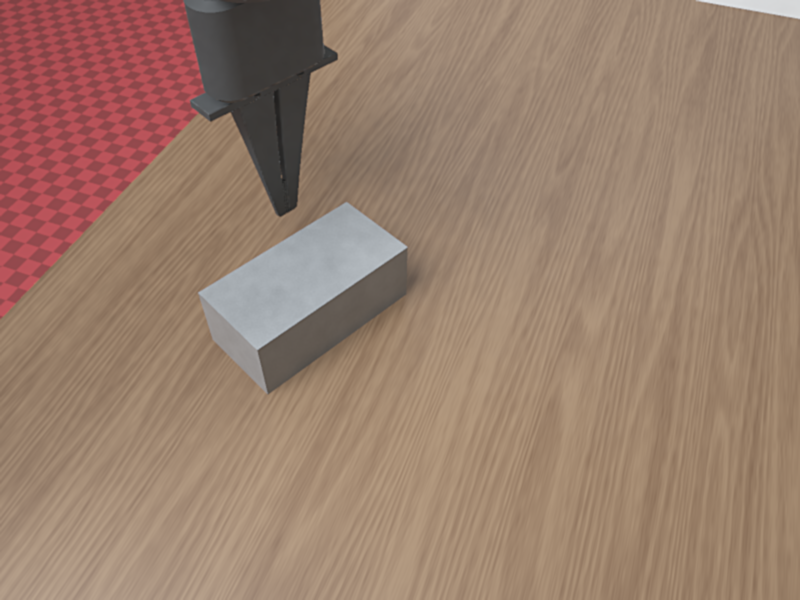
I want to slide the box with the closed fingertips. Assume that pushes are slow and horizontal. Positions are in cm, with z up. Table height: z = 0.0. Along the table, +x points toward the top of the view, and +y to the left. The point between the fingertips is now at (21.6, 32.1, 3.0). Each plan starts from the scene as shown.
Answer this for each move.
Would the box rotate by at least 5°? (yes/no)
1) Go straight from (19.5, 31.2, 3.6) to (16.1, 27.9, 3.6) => yes
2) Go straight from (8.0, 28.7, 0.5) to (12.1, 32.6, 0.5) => yes
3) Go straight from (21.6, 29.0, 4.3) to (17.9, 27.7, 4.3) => yes
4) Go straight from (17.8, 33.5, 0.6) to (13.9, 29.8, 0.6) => no
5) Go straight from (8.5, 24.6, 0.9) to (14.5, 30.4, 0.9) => no
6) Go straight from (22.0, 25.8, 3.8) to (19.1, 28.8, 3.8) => yes
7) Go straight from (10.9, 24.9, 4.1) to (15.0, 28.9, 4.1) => yes
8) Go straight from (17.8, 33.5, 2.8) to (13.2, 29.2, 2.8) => no
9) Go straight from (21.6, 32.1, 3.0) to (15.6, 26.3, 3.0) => yes
